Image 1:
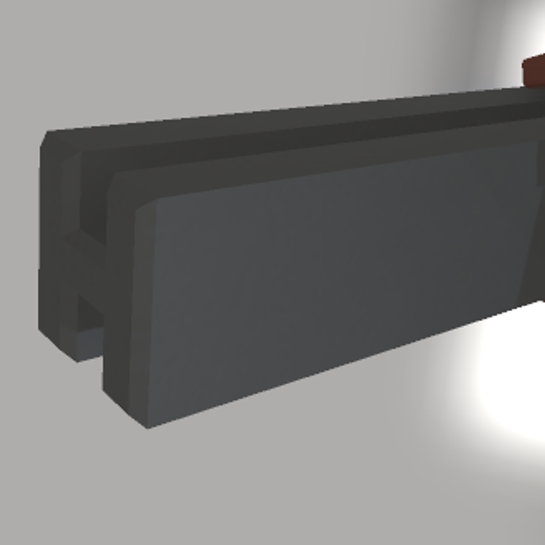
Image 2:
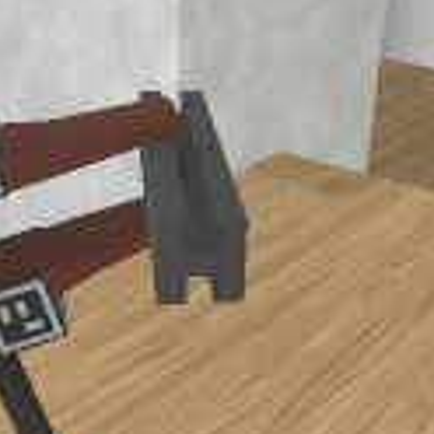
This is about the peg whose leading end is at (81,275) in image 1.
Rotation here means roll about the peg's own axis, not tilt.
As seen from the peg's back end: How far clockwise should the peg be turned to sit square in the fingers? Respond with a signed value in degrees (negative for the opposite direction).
18
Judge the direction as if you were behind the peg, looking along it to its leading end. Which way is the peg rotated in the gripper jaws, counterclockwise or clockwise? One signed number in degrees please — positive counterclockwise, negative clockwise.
18
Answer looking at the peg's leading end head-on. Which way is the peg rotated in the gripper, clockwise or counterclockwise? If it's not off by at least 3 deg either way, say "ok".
Clockwise
